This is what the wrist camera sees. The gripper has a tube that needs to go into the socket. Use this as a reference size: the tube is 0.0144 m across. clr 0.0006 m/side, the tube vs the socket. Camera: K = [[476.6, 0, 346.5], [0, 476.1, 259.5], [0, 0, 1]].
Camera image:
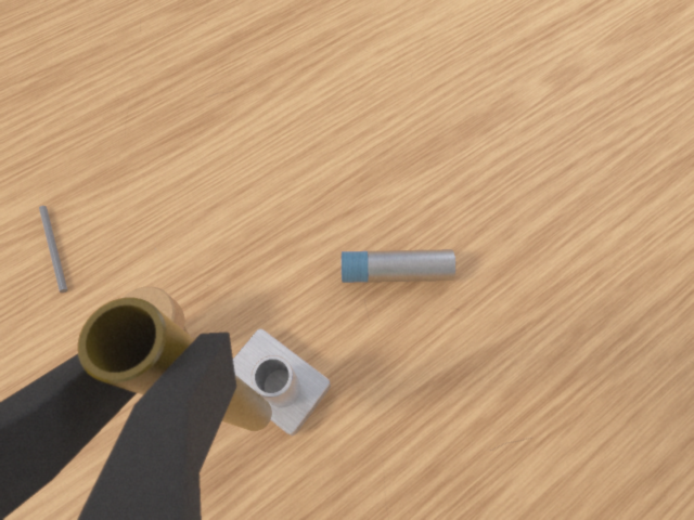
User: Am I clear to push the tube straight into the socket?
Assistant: No. Swing the tube's top 2 degrees to the left, pivoting on its tip. Move the tube 5.7 mm to the right and 16.8 mm toward the top of the picture. Then slide it straight in.
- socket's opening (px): (271, 375)
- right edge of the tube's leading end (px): (272, 413)
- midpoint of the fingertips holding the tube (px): (168, 363)
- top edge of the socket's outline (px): (272, 358)
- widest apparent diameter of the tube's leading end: 35 px
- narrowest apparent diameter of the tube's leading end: 32 px
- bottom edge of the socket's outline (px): (270, 393)
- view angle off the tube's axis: 10 degrees
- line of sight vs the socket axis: 15 degrees
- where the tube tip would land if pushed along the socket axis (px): (256, 414)
